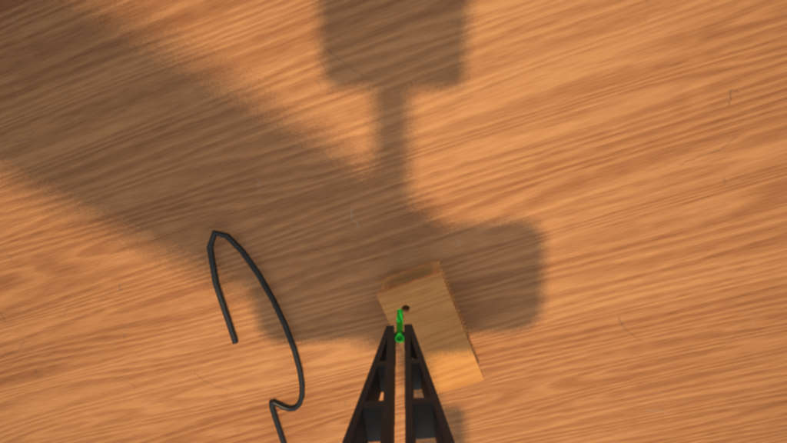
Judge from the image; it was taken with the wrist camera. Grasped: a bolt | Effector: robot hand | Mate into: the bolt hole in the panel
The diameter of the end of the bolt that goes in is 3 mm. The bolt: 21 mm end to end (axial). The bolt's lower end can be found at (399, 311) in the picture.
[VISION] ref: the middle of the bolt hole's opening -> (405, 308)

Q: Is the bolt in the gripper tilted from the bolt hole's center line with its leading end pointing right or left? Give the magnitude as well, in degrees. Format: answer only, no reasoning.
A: left, 2°
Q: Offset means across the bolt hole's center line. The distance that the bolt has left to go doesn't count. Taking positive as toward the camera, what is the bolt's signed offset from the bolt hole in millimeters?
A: +1.1 mm
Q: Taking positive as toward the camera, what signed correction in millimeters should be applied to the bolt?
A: -1.1 mm
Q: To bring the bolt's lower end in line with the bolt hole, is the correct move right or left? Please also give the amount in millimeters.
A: right, 2.8 mm
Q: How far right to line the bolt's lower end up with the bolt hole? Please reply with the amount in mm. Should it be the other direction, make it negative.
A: 2.8
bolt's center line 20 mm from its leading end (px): (399, 336)
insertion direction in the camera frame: [0.04, -0.31, 0.95]
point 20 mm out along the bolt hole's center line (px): (404, 334)
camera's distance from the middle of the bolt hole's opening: 18.6 cm
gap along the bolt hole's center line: 4.1 mm
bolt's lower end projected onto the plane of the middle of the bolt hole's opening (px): (400, 306)
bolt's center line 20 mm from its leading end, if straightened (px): (398, 337)
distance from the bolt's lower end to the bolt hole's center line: 3.0 mm
